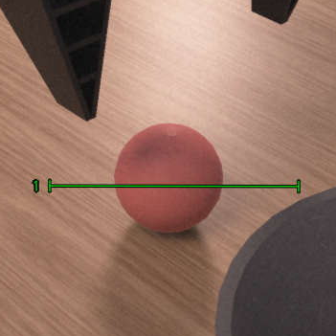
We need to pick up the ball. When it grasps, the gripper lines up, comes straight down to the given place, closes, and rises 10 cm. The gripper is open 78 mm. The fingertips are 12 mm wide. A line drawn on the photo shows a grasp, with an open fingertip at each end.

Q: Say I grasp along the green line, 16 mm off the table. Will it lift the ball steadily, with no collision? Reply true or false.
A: true
